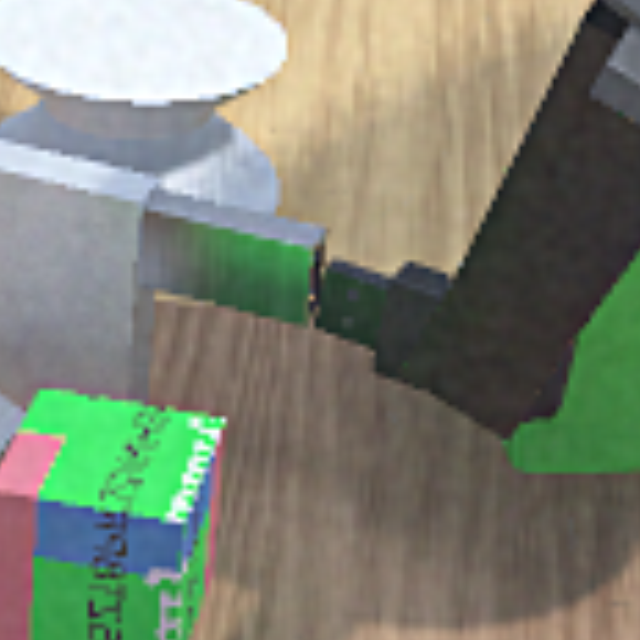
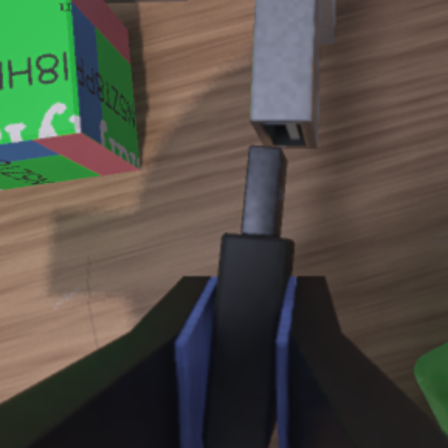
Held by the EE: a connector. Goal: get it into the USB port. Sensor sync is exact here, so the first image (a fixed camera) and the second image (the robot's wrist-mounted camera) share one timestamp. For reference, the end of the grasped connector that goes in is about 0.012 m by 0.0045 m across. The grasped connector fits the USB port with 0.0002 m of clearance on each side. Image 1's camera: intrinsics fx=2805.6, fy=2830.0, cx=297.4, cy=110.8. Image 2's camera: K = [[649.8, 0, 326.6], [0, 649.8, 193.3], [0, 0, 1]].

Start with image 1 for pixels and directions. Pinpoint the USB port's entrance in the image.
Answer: [316, 277]
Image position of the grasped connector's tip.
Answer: [323, 292]
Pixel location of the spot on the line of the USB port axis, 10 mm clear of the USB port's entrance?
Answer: [371, 291]
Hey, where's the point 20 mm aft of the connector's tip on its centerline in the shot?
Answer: [432, 331]
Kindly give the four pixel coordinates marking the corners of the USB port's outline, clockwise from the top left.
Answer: [324, 238], [317, 303], [308, 316], [314, 251]
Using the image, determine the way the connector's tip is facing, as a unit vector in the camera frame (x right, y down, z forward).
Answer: [-0.91, -0.31, 0.29]
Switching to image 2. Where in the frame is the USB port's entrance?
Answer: [286, 135]
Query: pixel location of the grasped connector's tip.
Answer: [269, 152]
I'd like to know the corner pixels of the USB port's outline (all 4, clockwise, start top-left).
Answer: [262, 123], [300, 123], [306, 146], [273, 145]
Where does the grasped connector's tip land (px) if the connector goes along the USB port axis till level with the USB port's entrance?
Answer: [270, 137]
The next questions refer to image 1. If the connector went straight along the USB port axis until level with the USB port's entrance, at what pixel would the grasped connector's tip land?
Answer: [311, 289]
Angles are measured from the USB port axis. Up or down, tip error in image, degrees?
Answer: Up 6°
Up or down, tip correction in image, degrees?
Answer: Down 6°
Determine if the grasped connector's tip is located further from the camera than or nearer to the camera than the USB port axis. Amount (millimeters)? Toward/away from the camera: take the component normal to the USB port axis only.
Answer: 2 mm nearer
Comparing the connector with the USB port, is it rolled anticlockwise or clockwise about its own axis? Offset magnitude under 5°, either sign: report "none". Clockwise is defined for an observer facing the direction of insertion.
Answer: none
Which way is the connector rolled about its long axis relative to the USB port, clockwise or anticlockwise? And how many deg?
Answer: 2° clockwise
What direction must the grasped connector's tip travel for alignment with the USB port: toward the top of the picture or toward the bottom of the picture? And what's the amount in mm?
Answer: 2 mm up
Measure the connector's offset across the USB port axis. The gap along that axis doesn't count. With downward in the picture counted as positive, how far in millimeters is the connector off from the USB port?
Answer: +2 mm
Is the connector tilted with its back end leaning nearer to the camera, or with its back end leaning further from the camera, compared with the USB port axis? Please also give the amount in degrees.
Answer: 1° nearer
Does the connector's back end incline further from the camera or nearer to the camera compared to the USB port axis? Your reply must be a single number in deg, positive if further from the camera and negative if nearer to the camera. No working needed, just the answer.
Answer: -1
